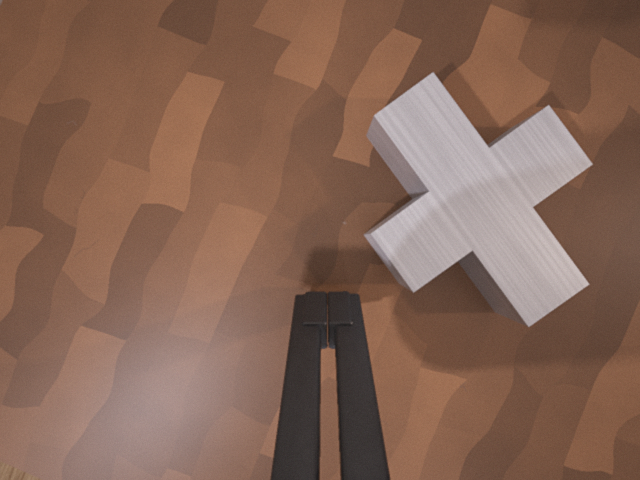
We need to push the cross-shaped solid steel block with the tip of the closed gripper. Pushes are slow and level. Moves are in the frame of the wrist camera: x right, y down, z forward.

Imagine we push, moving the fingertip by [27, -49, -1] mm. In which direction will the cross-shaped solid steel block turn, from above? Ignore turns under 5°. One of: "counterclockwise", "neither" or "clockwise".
clockwise

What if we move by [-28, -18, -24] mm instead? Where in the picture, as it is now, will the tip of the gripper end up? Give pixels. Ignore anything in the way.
[244, 264]

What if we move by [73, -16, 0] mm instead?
[507, 265]

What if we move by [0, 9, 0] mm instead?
[327, 325]

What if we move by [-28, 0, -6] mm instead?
[255, 306]

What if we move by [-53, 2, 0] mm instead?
[196, 308]
